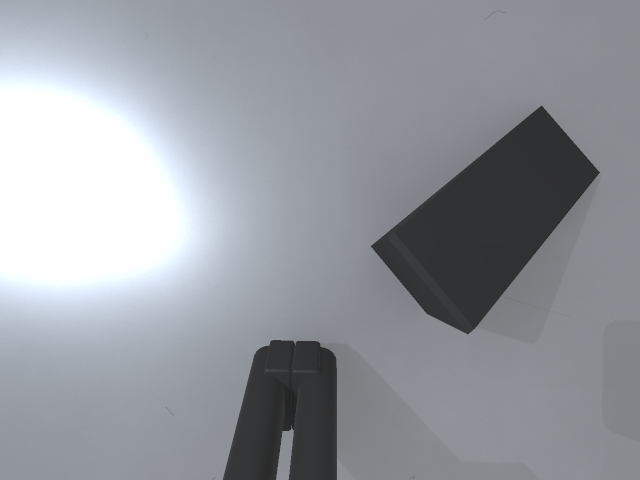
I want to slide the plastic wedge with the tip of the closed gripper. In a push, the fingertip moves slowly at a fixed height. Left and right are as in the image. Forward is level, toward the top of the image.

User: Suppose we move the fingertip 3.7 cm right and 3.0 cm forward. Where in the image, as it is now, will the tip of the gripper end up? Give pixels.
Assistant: (415, 270)

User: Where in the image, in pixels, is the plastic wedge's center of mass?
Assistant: (472, 226)

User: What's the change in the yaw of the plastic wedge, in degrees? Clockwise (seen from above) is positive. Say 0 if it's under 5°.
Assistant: 0

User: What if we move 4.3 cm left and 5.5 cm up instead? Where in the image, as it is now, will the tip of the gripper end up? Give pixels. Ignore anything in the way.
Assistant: (58, 424)
